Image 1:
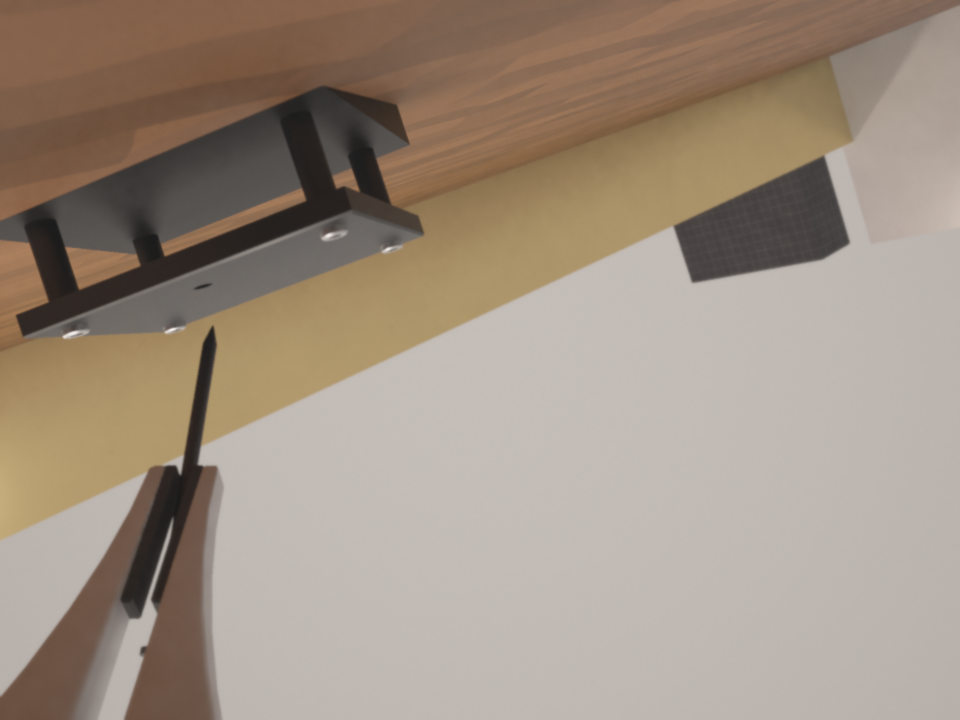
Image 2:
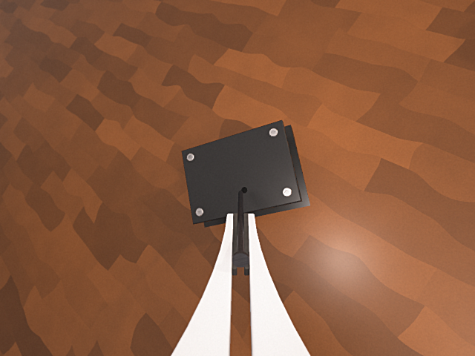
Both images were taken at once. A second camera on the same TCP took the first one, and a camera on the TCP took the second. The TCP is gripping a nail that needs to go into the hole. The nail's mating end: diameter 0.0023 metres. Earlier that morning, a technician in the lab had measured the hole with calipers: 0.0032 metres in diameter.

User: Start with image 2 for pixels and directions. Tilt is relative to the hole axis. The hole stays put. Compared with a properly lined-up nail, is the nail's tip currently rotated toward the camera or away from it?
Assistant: The tip is rotated 24.3° away from the camera.
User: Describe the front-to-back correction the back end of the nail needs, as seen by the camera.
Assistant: Leaning away from the camera
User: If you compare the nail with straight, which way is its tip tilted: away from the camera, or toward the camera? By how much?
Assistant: Away from the camera, 24.3 degrees
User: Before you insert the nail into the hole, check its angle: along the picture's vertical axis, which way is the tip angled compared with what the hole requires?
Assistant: Up
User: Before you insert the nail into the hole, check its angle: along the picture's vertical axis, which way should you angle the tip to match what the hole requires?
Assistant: Down
